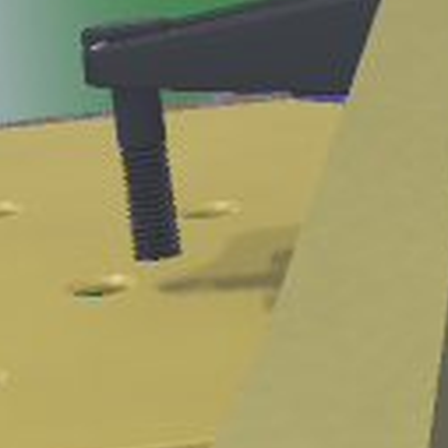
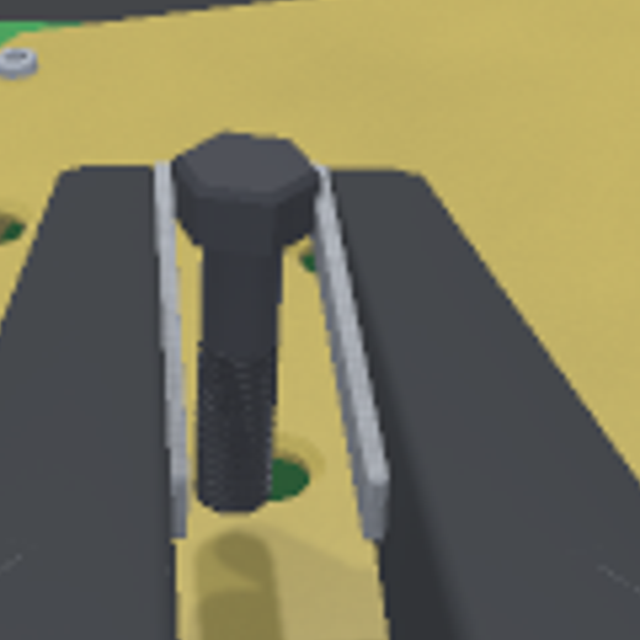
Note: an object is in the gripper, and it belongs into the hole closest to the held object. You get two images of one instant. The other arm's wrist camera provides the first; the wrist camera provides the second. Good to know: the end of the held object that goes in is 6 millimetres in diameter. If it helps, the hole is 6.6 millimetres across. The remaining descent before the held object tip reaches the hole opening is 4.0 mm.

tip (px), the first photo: [158, 256]
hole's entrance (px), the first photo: [100, 285]
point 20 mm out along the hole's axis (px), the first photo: [80, 125]
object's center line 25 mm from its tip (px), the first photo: [129, 49]
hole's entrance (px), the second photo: [268, 466]
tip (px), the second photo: [232, 492]
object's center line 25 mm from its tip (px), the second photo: [245, 201]
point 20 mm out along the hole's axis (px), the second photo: [258, 253]
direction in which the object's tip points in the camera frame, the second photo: [0.00, 0.91, 0.43]
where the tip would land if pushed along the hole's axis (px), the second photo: [234, 534]
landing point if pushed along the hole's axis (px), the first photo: [162, 287]
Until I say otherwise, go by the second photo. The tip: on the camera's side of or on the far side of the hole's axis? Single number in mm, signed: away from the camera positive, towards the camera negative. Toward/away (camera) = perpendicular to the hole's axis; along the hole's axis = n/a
-8.1
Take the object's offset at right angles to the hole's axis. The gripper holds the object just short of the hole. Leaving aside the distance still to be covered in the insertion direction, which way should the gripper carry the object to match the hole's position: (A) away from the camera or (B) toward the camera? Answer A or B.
A
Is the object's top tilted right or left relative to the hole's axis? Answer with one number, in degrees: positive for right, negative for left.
5
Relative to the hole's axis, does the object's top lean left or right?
right
